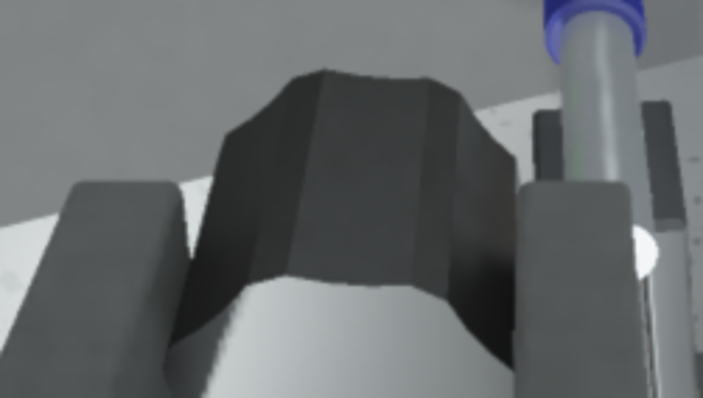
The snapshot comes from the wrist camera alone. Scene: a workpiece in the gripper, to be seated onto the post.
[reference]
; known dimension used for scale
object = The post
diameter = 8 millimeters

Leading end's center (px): (369, 181)
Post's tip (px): (612, 254)
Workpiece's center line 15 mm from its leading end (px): (349, 325)
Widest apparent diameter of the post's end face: 89 px
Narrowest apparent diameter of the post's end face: 64 px
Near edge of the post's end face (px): (614, 221)
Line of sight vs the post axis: 47°
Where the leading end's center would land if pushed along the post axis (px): (370, 171)
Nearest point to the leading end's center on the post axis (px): (613, 264)
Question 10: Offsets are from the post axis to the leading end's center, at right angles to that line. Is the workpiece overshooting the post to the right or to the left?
left
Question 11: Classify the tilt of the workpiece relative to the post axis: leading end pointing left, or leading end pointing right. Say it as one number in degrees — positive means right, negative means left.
1
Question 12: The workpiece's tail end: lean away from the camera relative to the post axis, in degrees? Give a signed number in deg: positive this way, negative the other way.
1
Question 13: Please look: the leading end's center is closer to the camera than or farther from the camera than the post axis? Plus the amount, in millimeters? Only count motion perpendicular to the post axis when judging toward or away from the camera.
10 mm closer
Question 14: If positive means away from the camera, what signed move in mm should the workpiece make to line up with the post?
+10 mm
